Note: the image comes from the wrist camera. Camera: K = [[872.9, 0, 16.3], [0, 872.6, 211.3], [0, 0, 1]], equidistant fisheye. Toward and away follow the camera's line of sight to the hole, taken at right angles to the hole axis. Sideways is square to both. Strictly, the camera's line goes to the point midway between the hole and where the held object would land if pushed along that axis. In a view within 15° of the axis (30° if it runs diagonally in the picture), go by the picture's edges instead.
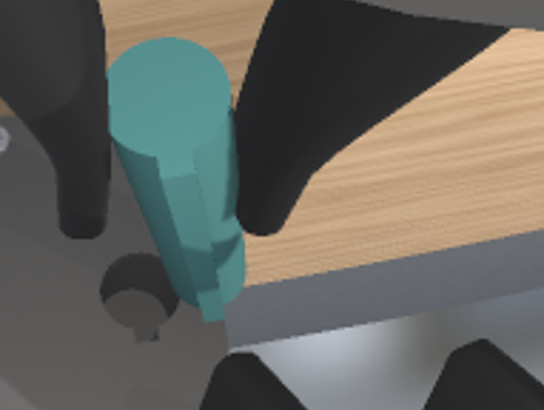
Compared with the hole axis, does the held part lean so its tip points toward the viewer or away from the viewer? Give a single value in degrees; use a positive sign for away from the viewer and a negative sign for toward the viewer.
7

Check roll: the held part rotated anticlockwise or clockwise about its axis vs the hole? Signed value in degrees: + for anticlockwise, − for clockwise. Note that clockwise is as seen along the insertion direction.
0

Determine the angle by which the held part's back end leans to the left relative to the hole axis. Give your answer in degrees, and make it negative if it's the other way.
10

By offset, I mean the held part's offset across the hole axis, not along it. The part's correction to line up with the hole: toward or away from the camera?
Toward

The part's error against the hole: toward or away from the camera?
Away

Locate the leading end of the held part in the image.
(207, 271)

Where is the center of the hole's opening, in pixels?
(140, 290)

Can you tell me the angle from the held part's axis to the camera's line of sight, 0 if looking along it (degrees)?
15

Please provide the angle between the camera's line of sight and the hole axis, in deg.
18

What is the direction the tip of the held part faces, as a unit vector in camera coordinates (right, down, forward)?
[0.27, 0.32, 0.91]

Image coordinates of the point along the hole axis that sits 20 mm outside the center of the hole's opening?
(149, 251)

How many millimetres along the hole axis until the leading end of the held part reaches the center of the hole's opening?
2 mm

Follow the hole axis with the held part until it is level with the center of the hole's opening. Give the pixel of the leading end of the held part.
(206, 274)
